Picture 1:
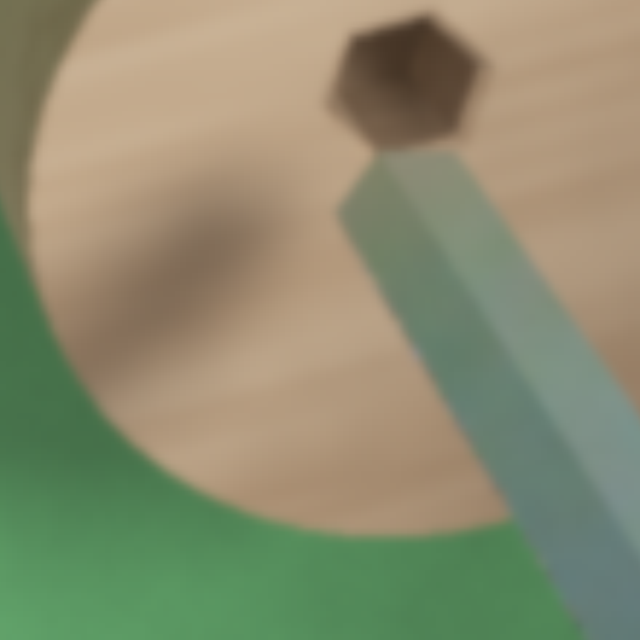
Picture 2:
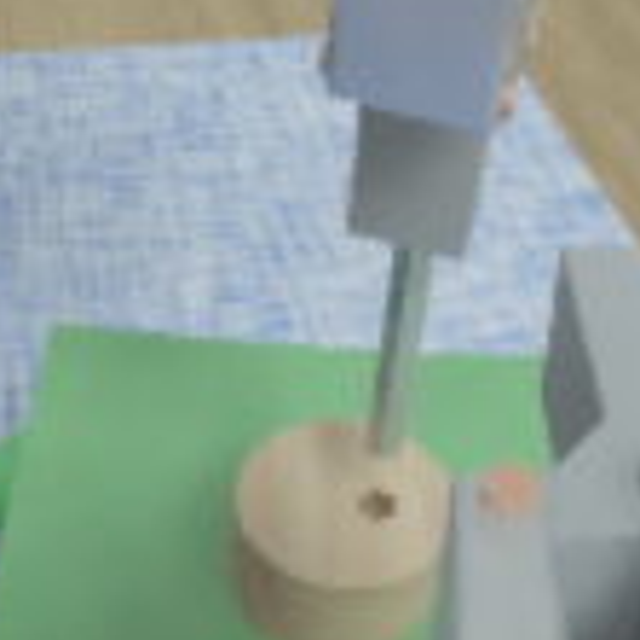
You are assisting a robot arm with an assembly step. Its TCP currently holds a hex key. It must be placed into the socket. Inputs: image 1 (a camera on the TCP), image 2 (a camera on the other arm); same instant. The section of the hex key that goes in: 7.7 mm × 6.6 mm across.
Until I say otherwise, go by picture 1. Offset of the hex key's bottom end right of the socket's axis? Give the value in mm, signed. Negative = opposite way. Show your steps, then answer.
Leading end at (408, 207), socket at (405, 90)
Gap along the axis ≈ 12.3 mm
Pushed straight in, it lands at (342, 108)
Its miss has a component of 61.3 px left
Scale that way ≈ 18.98 px/mm
Offset = 61.3 / 18.98 = 3.2 mm
Final answer: -3.2
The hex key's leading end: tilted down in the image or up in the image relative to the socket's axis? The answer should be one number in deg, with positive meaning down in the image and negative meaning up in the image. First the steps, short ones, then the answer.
Leading end at (408, 207)
30 mm back along its center line: (613, 526)
If it were straight, that would be at (609, 510)
The difference has a component of 16.2 px down in the image
At about 21.38 px/mm, that's 16.2 / 21.38 = 0.8 mm
Its tail end leans asin(0.8 / 30) = 2° that way, so its leading end points up in the image
Final answer: -2
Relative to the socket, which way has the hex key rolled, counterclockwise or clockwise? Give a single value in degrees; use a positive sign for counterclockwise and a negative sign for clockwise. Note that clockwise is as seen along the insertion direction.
-17
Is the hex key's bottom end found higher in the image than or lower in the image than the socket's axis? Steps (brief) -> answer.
Leading end at (408, 207), socket at (405, 90)
Gap along the axis ≈ 12.3 mm
Pushed straight in, it lands at (342, 108)
Its miss has a component of 18.1 px down in the image
Scale that way ≈ 17.61 px/mm
Offset = 18.1 / 17.61 = 1.0 mm
Final answer: Lower
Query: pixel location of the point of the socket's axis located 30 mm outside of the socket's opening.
(593, 353)
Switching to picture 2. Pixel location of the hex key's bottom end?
(384, 447)
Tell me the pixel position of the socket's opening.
(376, 502)
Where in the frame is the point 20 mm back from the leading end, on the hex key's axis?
(396, 373)
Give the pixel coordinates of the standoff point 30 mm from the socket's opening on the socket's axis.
(398, 396)
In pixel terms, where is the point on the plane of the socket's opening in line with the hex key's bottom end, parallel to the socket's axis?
(376, 488)
